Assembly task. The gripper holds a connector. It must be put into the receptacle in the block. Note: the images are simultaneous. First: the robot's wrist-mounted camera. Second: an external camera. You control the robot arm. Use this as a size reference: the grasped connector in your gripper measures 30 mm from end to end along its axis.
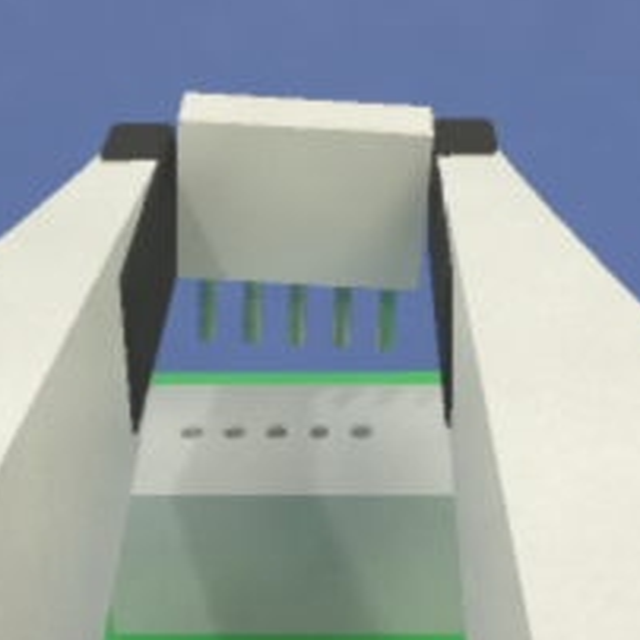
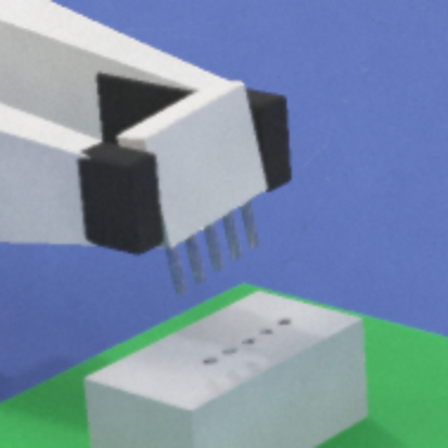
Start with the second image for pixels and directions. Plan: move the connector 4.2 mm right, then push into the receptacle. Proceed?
Not yet. Tilt the connector's tail end 8° right, pivoting on its lower end. Then make that move, and slide it straight in.
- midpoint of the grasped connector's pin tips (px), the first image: (295, 341)
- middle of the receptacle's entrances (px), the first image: (276, 430)
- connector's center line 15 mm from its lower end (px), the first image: (301, 230)
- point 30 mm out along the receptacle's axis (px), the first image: (266, 202)
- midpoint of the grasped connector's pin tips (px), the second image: (218, 269)
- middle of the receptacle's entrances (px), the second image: (248, 340)
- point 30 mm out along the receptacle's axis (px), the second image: (236, 179)
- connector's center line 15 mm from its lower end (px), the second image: (200, 188)
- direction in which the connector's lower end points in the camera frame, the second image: [0.17, 0.89, 0.42]
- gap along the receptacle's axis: 13.8 mm
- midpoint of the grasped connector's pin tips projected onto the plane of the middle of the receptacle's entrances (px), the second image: (224, 342)
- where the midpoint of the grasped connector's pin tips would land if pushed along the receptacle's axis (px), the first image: (298, 444)
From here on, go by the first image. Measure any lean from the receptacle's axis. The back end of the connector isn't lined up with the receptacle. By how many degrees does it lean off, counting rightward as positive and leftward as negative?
+4°
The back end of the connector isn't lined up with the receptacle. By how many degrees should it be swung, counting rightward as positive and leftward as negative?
-4°
